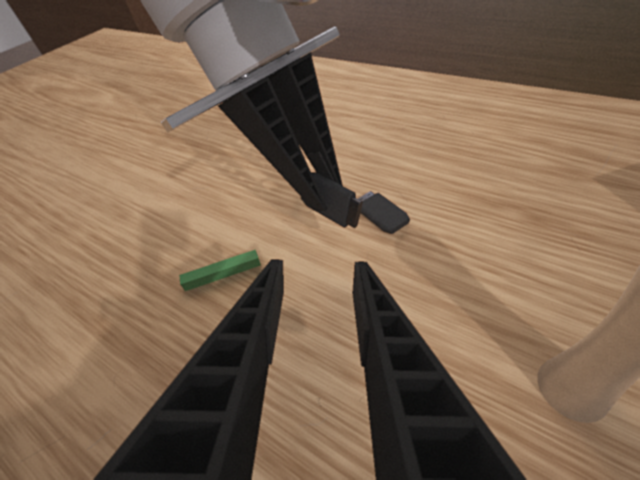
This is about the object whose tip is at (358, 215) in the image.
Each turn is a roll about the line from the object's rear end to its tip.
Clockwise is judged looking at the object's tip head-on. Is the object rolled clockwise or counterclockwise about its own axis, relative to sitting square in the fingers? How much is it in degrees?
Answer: clockwise, 19°
